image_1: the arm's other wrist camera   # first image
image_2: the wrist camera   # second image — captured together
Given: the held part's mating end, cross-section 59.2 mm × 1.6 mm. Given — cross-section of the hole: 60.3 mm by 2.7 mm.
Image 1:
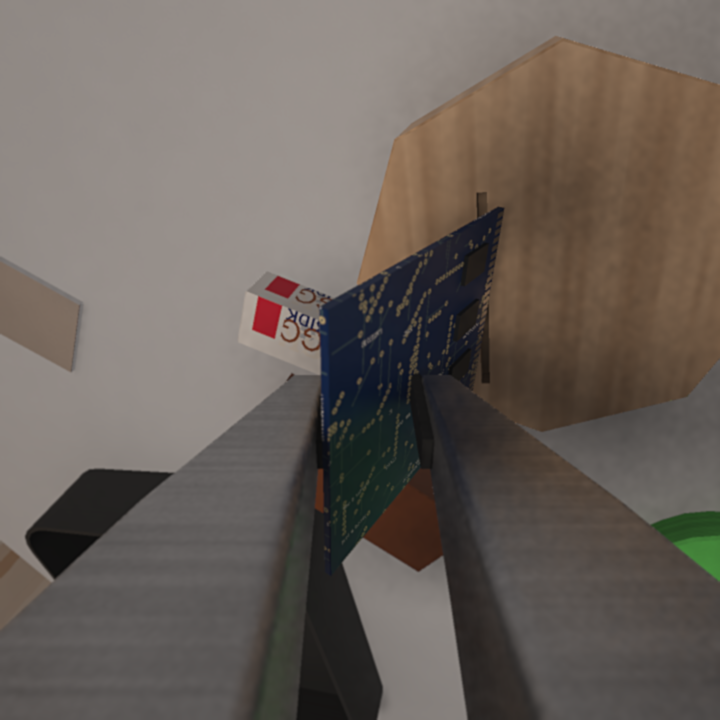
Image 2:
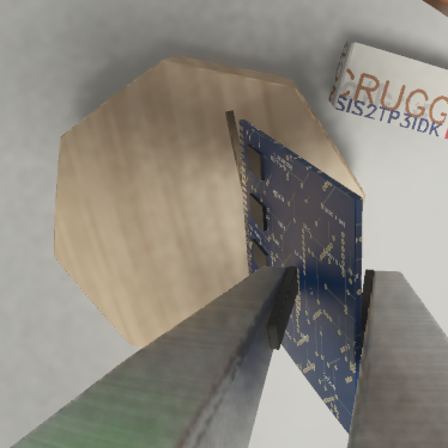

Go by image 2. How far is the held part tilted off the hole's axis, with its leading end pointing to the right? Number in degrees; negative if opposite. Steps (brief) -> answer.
Leading end at [246, 216]
50 mm back along its center line: [316, 294]
If it were straight, that would be at [240, 297]
The difference has a component of 77.1 px to the right
At about 4.57 px/mm, that's 77.1 / 4.57 = 16.9 mm
Its rear end leans asin(16.9 / 50) = 20° that way, so its leading end points to the left
Final answer: -20
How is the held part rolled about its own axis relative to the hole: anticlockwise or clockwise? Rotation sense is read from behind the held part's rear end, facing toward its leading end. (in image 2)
Clockwise
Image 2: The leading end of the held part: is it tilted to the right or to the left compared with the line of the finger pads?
Left
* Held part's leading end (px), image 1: [482, 318]
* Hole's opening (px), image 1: [483, 298]
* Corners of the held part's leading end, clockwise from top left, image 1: [497, 210], [504, 211], [470, 405], [465, 403]
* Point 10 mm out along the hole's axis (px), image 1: [481, 314]
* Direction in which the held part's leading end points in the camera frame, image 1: [0.56, -0.42, 0.71]
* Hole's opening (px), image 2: [249, 202]
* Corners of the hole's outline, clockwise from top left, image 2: [224, 111], [233, 110], [273, 283], [265, 284]
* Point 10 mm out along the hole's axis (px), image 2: [248, 212]
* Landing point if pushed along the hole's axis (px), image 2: [247, 202]
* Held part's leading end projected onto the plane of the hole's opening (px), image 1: [485, 297]
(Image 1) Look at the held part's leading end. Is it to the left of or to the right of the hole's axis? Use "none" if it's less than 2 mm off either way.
none
